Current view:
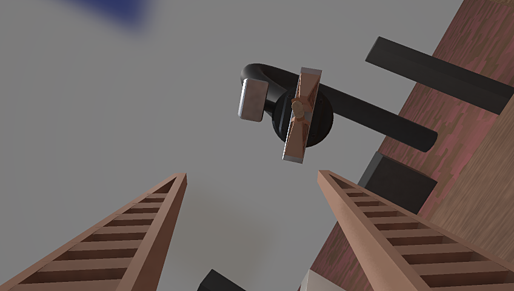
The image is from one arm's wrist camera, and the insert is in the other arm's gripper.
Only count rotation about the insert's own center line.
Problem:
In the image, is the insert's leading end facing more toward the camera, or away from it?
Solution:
Toward
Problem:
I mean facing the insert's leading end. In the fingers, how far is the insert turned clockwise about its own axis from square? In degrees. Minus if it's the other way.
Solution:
-27
